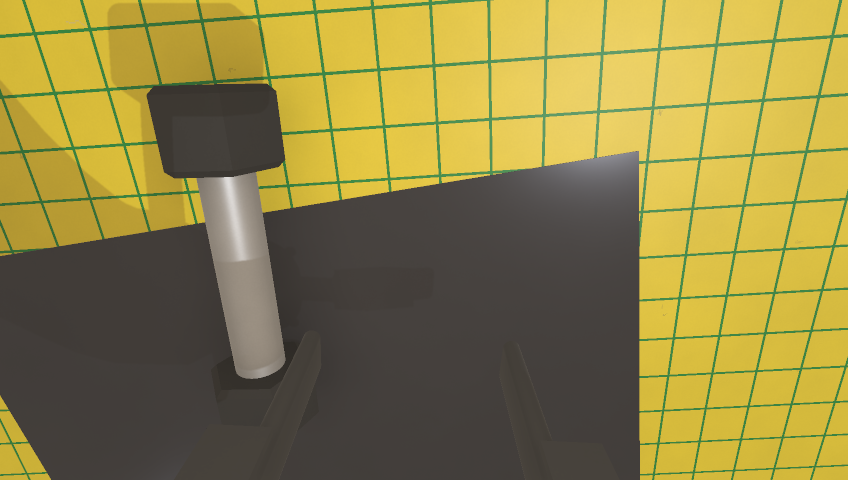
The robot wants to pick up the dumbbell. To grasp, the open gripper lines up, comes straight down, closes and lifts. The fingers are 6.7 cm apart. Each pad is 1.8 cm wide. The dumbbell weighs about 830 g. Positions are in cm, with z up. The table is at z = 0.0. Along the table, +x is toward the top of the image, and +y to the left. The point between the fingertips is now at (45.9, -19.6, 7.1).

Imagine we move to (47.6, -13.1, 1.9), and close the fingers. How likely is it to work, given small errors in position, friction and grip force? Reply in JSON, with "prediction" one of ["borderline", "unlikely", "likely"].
{"prediction": "likely"}
